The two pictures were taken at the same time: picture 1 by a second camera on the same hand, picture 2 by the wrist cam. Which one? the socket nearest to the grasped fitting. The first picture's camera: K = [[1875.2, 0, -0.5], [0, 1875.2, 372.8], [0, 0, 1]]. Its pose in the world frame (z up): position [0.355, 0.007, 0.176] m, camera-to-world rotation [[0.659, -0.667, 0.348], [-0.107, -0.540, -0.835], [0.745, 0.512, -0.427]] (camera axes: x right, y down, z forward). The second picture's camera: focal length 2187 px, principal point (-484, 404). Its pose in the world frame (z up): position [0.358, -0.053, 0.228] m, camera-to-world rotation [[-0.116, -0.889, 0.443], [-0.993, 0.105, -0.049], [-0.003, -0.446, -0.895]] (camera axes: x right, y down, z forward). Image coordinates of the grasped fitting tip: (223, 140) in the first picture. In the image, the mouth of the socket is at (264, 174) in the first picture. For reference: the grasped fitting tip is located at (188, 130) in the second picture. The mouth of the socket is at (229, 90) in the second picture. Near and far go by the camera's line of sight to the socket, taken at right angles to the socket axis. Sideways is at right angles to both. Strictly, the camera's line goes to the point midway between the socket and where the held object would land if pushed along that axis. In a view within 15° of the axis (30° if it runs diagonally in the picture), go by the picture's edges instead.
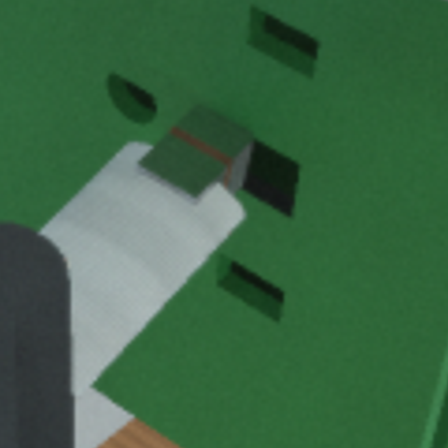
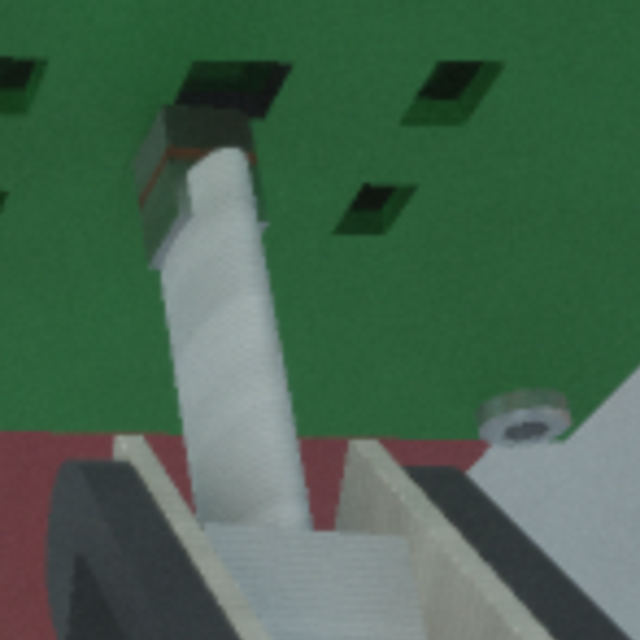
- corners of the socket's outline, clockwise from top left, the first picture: (236, 128), (300, 164), (292, 219), (230, 183)
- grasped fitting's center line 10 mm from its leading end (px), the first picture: (147, 219)
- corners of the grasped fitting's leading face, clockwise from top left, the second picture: (164, 103), (239, 109), (212, 157), (138, 151)
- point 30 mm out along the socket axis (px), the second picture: (301, 579)
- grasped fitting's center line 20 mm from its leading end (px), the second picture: (236, 423)
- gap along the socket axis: 0 mm
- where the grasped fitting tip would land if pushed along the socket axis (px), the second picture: (187, 125)
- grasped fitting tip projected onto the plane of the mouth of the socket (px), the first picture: (227, 137)
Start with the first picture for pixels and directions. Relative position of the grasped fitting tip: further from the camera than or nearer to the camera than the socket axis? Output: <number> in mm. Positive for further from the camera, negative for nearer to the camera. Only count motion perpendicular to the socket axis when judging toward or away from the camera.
1
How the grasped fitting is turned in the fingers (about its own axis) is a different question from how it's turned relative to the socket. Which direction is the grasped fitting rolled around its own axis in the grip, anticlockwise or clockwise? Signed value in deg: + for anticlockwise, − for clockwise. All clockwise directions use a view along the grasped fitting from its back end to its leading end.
-5.0
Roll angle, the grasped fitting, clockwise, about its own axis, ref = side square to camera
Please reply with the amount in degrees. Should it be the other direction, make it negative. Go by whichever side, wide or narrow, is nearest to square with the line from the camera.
-21.5
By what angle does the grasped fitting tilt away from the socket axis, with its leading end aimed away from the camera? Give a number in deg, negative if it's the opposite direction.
2.9
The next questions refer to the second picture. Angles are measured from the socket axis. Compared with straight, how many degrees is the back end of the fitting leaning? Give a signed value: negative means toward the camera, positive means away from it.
-4.9°
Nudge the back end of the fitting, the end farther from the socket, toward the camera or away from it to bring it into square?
Away from it
